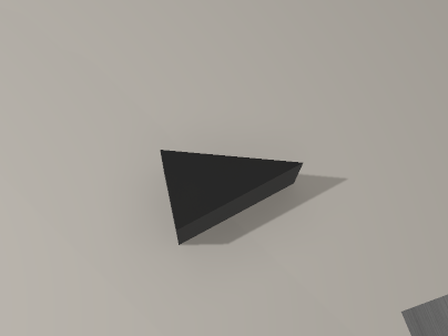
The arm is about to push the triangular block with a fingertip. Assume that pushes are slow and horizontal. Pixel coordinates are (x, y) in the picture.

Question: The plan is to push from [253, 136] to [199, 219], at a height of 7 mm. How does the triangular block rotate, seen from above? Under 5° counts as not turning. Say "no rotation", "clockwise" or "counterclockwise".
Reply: clockwise
